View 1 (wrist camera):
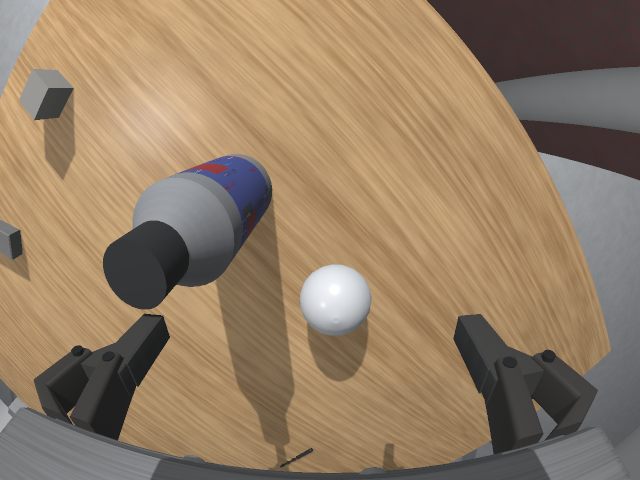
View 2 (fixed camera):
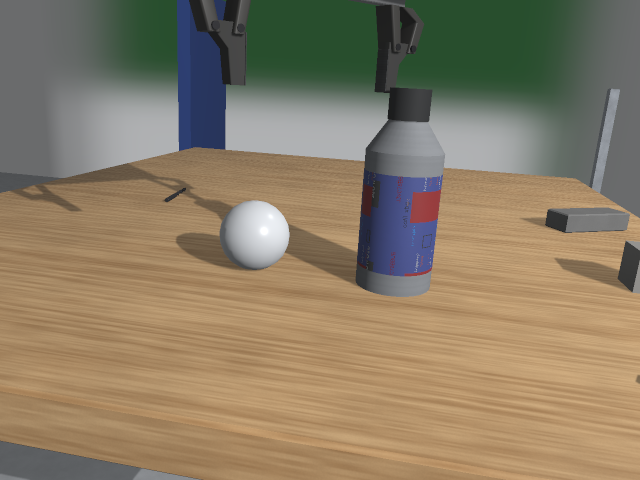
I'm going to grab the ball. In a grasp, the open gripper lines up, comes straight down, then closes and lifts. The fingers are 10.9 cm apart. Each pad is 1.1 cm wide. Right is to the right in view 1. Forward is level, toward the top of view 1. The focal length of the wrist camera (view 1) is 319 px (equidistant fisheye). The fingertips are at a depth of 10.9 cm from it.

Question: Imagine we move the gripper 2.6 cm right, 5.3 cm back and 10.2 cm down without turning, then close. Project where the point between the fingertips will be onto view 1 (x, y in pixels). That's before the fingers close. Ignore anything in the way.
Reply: (354, 305)

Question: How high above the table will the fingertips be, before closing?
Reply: 3.2 cm

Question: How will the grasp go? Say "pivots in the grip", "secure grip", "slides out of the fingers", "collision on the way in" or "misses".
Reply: secure grip

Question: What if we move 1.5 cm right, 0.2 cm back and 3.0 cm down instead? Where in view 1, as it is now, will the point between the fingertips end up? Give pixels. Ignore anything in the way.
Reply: (345, 295)

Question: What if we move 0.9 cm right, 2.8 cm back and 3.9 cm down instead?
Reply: (330, 330)
